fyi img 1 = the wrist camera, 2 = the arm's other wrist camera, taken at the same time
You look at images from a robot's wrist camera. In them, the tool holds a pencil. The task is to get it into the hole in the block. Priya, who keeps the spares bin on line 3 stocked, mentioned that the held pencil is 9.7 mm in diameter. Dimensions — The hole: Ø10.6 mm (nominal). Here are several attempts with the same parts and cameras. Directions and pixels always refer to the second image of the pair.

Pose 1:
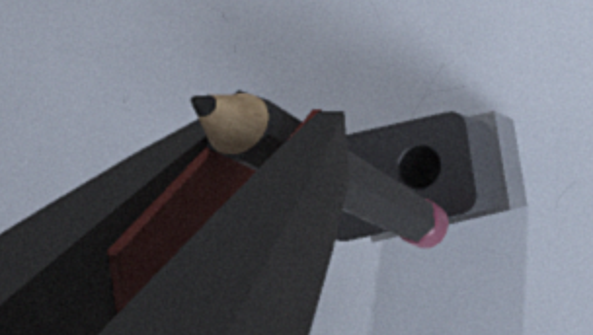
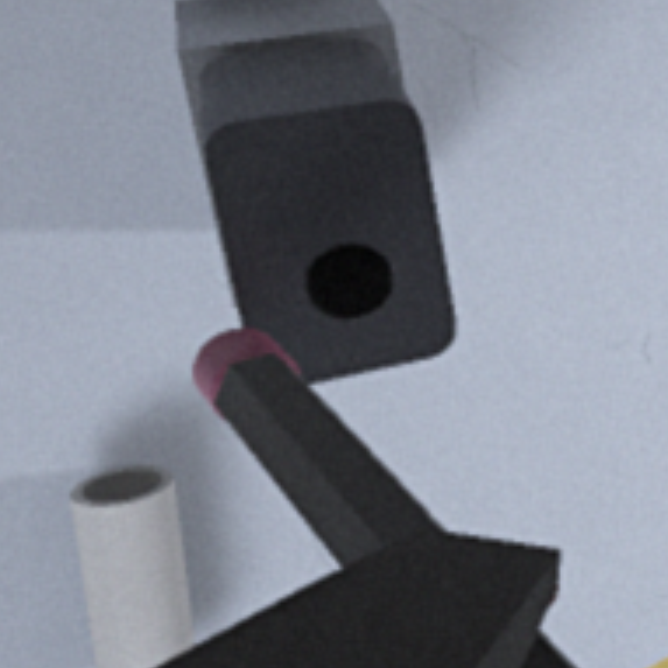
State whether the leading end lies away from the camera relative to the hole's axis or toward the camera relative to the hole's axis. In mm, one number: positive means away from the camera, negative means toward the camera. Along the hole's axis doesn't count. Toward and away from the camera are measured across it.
3.3
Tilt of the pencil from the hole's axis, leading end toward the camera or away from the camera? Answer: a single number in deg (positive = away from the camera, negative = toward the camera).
1

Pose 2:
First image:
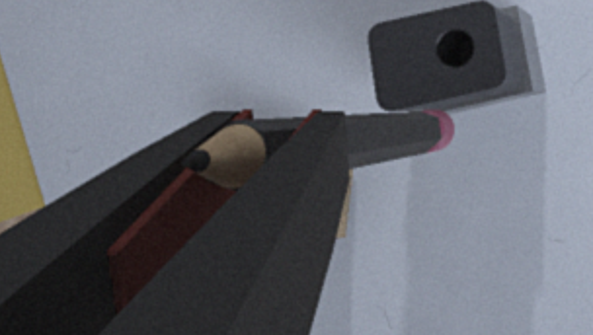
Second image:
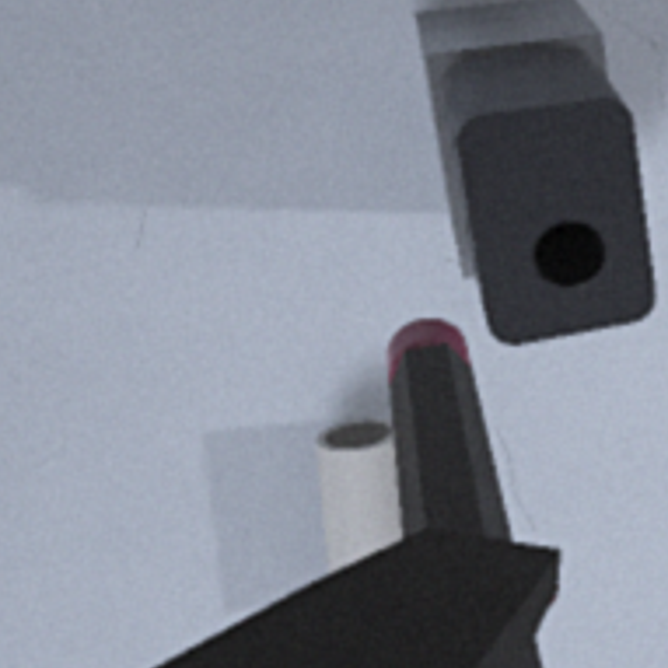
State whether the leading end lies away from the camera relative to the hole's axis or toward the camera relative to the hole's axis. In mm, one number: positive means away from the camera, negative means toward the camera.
-3.5
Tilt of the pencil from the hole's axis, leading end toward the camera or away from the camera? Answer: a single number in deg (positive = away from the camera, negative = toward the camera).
3

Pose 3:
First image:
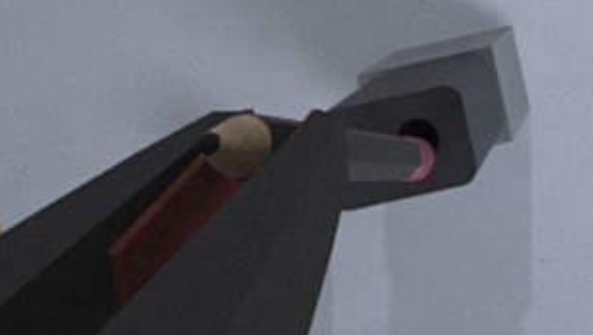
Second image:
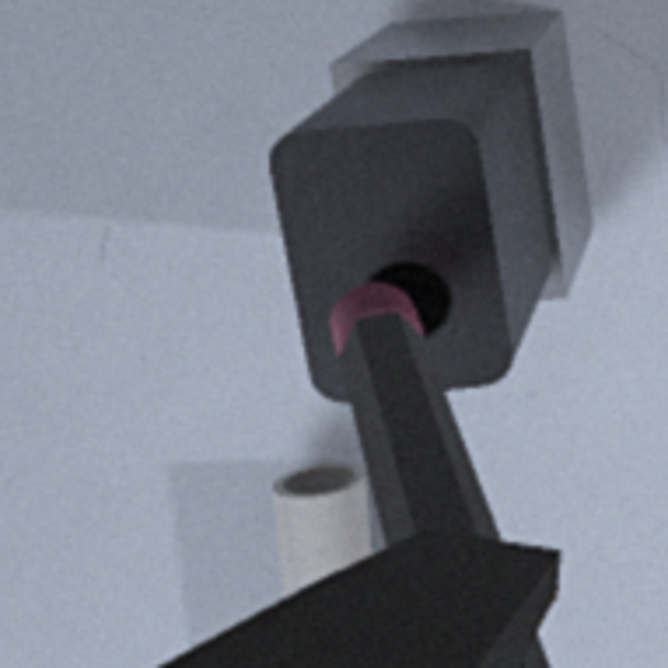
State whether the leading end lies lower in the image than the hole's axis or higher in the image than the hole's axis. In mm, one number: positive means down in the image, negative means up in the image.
0.2
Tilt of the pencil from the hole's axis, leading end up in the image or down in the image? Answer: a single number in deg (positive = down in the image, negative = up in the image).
-3
